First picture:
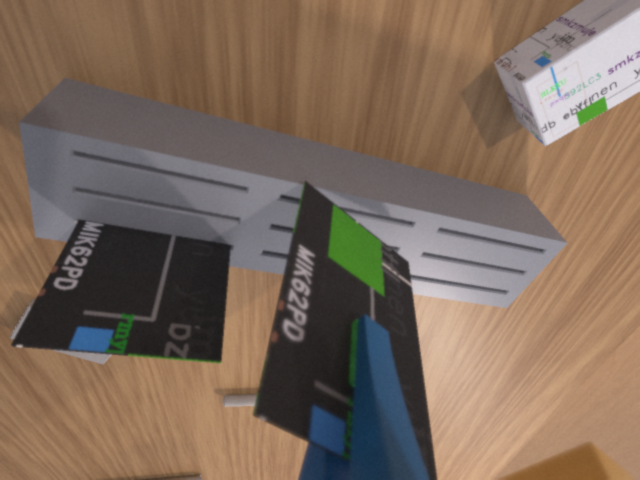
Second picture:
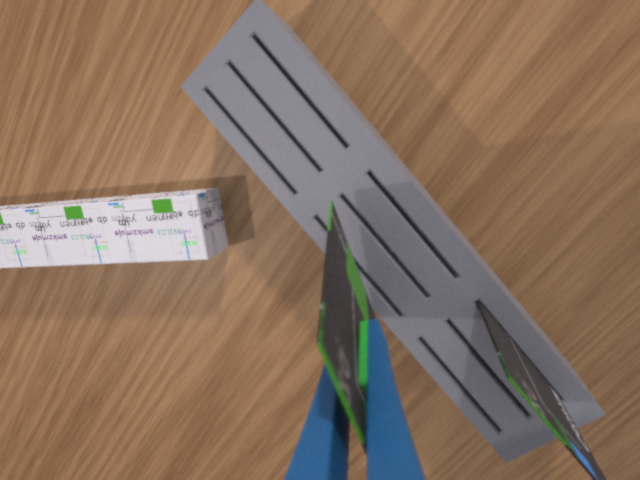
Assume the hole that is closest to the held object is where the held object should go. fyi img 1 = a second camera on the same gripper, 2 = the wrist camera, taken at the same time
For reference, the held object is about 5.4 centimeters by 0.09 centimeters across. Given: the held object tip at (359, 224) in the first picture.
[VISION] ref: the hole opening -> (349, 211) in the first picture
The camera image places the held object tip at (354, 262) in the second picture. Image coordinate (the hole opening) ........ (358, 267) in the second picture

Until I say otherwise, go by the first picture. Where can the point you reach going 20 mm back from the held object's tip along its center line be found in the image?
(359, 259)
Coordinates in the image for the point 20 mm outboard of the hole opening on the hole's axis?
(359, 246)
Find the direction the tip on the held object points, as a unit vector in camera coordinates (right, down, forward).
[0.08, -0.62, 0.78]
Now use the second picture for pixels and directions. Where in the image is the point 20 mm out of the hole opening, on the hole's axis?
(352, 285)
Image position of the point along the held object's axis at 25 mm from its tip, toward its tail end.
(355, 294)
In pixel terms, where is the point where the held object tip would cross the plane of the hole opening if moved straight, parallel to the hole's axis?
(355, 258)
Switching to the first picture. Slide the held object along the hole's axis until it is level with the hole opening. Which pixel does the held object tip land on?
(357, 216)
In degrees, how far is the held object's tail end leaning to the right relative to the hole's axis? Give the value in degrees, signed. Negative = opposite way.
-10
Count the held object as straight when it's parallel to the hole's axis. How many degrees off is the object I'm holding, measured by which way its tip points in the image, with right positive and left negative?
10°
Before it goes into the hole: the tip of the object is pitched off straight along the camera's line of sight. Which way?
Away from the lens
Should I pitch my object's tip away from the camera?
No.
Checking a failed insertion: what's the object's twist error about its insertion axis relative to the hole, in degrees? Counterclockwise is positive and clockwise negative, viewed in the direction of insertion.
-22°
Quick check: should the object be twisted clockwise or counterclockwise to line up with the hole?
counterclockwise
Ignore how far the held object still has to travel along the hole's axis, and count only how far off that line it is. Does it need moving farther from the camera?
No.
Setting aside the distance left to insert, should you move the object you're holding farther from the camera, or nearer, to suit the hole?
Nearer
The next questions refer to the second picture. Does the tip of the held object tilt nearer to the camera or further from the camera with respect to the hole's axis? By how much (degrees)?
nearer, 5°
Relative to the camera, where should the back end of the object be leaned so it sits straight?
Toward the camera
